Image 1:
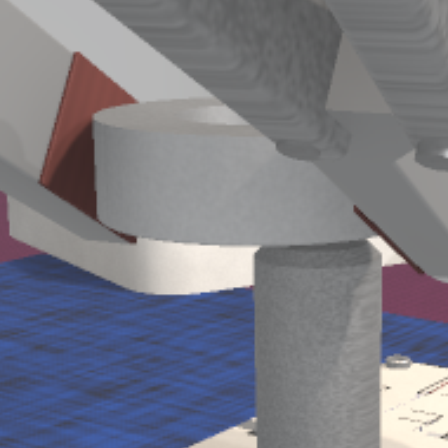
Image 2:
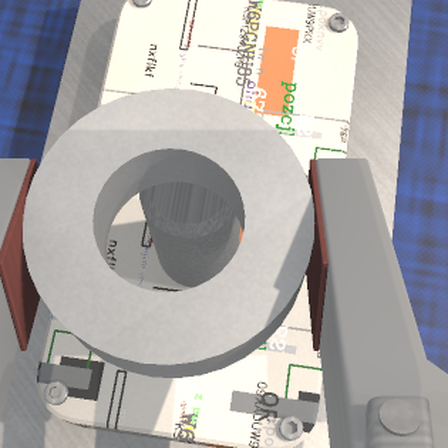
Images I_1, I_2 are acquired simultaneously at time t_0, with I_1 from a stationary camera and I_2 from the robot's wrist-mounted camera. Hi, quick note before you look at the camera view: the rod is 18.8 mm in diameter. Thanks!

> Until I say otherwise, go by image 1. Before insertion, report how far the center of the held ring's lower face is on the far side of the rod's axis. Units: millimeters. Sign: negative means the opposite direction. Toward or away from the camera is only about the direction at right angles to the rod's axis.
-11.2

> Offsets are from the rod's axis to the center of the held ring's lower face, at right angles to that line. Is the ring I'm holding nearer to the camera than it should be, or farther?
It's nearer than it should be.

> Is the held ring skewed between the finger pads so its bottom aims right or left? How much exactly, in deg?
0.0°
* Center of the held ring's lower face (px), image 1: (262, 213)
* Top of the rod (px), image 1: (317, 240)
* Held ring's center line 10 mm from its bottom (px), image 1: (261, 140)
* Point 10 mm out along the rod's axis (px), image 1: (317, 172)
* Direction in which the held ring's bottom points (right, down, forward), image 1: [-0.01, 0.97, 0.26]
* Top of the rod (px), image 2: (189, 185)
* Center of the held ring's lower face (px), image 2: (175, 245)
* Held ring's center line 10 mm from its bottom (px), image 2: (170, 225)
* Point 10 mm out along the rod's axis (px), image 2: (185, 163)
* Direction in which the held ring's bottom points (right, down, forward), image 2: [0.00, 0.33, 0.95]
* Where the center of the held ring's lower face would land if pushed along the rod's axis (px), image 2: (178, 256)
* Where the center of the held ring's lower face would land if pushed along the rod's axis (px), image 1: (263, 257)

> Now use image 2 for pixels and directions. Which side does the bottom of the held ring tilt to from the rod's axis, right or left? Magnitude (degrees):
0.0°
